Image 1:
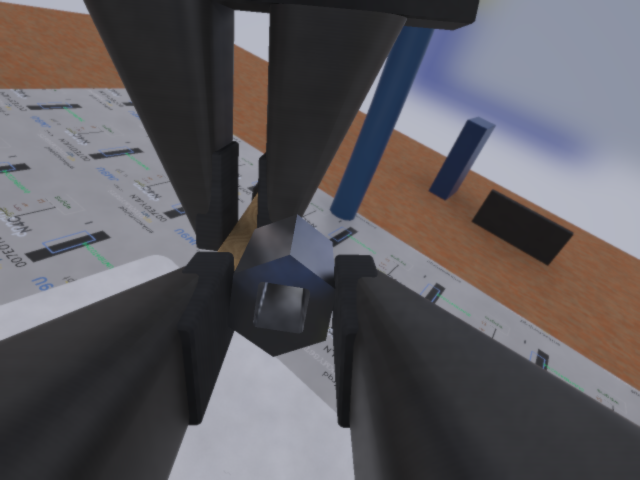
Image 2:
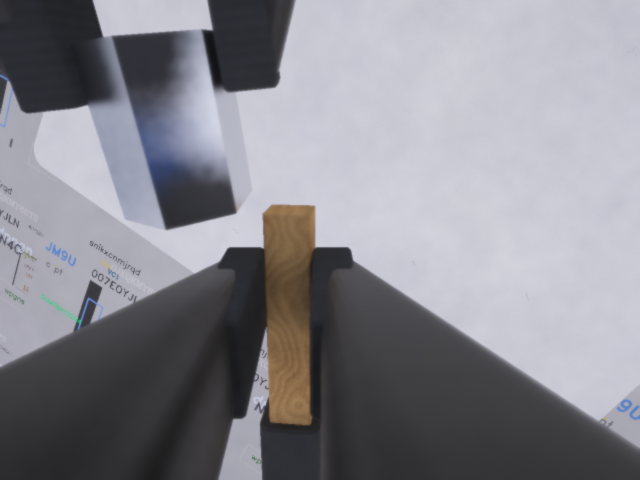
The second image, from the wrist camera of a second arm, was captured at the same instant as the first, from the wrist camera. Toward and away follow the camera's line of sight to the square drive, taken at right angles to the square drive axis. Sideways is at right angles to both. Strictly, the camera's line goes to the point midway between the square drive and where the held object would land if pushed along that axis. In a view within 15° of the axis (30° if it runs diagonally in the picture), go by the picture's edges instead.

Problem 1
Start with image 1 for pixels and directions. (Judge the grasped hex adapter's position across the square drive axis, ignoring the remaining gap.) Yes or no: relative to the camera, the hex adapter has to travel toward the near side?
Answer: No

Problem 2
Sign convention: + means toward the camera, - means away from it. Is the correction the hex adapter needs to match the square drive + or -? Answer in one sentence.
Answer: The correction is -.

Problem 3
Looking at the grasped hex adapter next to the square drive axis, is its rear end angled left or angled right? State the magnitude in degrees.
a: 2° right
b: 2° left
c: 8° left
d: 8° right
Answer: a

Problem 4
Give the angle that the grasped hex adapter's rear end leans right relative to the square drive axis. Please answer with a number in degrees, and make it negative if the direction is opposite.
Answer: 2

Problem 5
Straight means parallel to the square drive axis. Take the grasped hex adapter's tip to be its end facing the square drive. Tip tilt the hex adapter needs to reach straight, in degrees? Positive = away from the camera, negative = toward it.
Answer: -10°

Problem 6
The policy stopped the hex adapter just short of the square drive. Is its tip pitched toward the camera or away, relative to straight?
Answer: Its tip is pitched away from the camera.
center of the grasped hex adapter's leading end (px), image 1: (290, 255)
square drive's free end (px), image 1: (230, 272)
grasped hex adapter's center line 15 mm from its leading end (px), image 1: (285, 281)
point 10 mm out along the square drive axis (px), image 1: (218, 293)
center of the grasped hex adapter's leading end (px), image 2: (192, 205)
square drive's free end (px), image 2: (290, 209)
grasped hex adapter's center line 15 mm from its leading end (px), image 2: (171, 119)
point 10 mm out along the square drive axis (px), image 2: (289, 159)
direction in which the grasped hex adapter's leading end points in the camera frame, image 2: [0.09, 0.90, 0.42]
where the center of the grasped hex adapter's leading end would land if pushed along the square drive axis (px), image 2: (193, 220)
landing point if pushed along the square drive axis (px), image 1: (292, 250)
